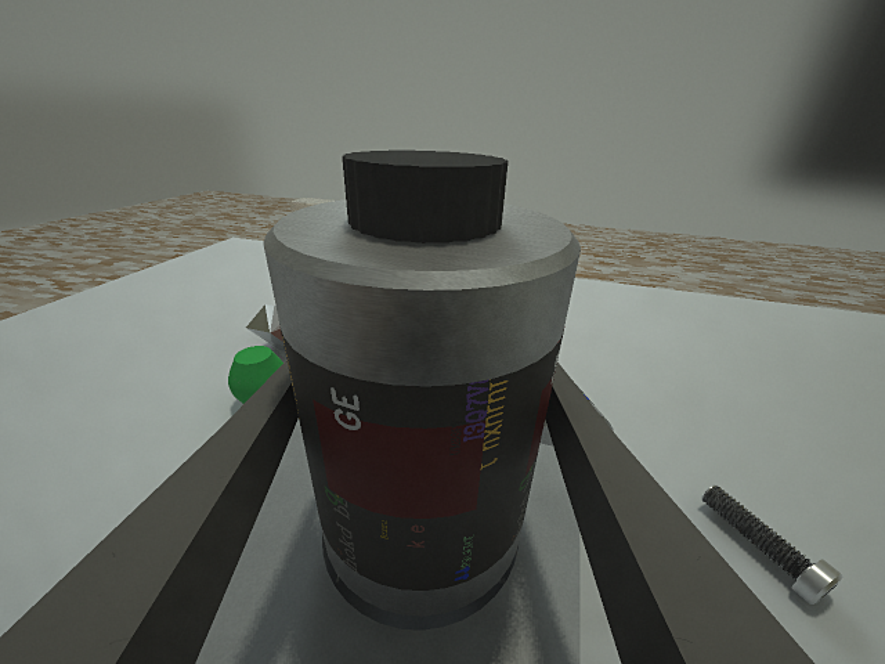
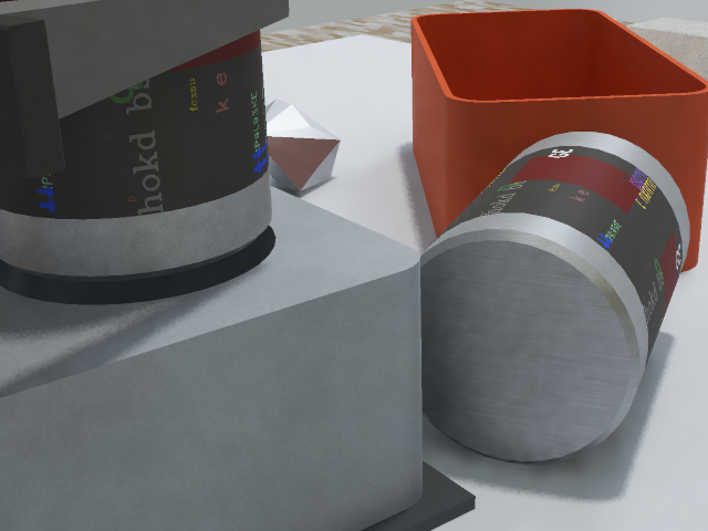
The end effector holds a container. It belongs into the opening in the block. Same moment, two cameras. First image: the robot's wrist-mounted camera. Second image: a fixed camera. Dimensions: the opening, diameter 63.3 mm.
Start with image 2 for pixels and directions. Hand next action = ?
It's lined up and straight, so guide it straight in.
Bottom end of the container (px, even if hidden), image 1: [423, 510]
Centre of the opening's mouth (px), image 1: [422, 517]
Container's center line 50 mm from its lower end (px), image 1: [424, 387]
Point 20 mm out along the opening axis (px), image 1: [422, 476]
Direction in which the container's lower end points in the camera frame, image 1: [-0.03, 0.87, 0.49]
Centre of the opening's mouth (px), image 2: [135, 246]
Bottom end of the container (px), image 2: [134, 230]
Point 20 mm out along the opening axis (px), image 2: [125, 161]
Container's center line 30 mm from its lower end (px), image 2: [118, 98]
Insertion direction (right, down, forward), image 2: [0.03, 0.93, 0.38]
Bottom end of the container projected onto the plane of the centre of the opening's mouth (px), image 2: [136, 247]
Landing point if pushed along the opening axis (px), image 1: [423, 518]

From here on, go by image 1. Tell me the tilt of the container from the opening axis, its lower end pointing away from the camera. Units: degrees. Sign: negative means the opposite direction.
0
